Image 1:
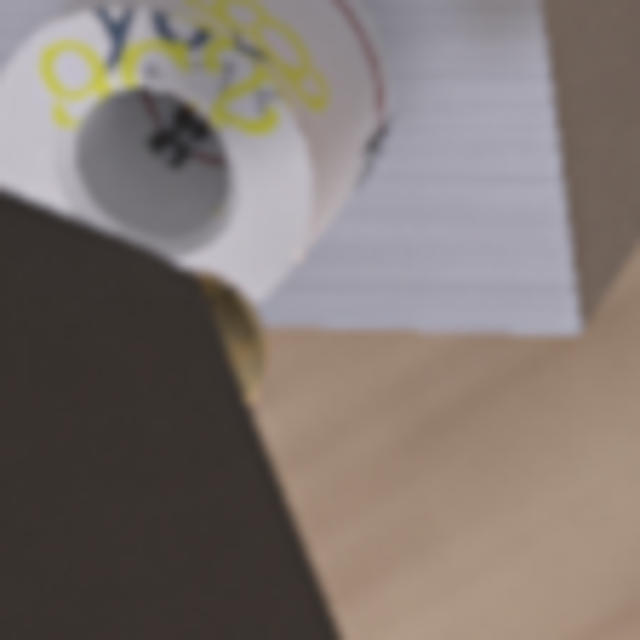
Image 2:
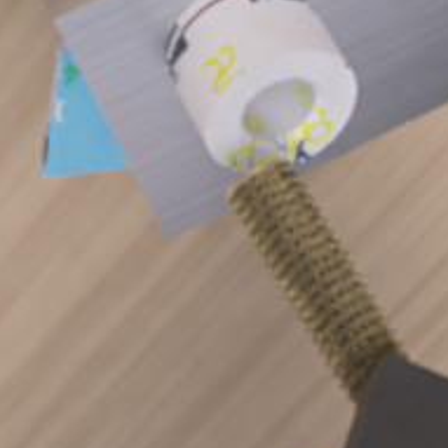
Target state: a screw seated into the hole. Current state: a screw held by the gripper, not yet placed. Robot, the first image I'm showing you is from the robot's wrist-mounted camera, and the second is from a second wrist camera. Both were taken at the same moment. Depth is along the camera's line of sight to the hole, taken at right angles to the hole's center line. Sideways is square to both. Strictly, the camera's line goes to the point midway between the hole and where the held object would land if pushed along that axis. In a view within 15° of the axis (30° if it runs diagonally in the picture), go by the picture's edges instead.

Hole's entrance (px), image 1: (146, 169)
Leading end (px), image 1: (198, 346)
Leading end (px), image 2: (257, 178)
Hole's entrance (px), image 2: (281, 113)
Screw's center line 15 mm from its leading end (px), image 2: (331, 300)
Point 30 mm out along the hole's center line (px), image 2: (398, 316)
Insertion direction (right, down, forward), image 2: [-0.42, -0.76, 0.50]
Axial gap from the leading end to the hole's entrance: 10.4 mm
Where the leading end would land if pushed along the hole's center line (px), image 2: (220, 110)
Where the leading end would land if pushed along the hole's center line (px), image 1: (271, 257)
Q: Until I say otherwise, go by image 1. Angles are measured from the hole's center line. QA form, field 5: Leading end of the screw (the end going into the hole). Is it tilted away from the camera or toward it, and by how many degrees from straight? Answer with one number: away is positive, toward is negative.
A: 12.5°
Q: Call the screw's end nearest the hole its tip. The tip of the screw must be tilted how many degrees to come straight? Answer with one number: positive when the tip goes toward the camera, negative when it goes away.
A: +12.5°
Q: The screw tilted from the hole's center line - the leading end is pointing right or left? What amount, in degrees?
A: Right, 17.8 degrees
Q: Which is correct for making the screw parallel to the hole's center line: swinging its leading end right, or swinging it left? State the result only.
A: Left
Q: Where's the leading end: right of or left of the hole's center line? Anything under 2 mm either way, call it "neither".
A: Right
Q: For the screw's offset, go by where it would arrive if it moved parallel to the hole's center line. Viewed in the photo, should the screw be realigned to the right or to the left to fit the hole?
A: Left
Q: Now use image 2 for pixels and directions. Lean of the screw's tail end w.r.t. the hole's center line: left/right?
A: Right
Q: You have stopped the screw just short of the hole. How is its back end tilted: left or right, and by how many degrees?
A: Right, 2.3°
